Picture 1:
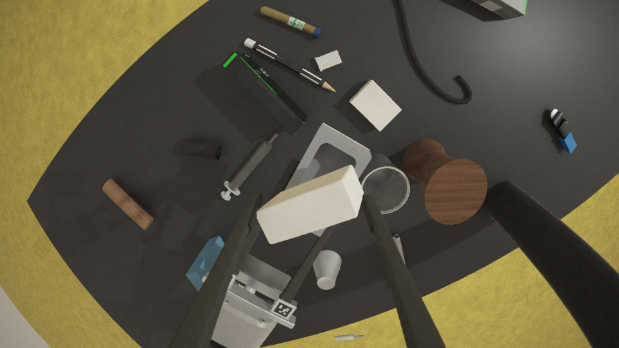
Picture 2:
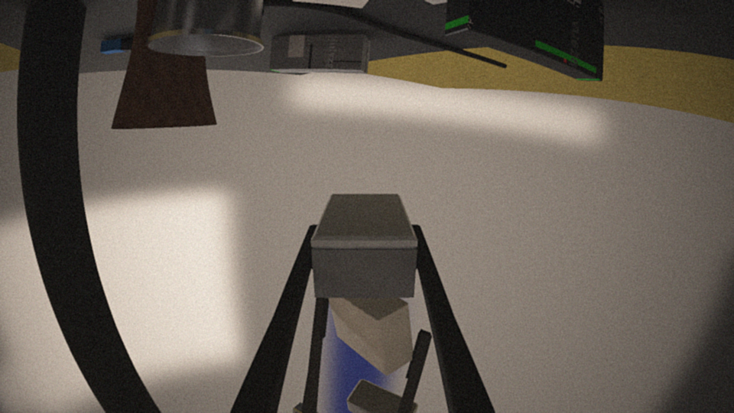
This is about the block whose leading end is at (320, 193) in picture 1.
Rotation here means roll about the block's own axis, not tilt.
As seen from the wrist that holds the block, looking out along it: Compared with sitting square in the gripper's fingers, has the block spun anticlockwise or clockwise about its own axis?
Anticlockwise
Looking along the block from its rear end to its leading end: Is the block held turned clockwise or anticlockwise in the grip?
Anticlockwise
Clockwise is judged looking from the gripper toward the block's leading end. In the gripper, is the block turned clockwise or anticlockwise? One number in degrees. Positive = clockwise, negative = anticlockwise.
-25
